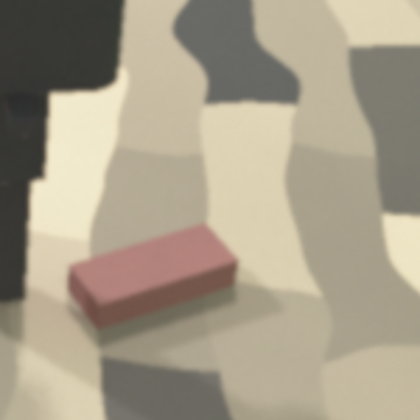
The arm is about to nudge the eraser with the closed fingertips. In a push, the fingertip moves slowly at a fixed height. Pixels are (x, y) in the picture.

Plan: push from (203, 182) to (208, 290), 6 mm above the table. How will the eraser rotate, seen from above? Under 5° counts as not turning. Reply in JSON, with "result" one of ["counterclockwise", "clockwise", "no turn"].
{"result": "clockwise"}
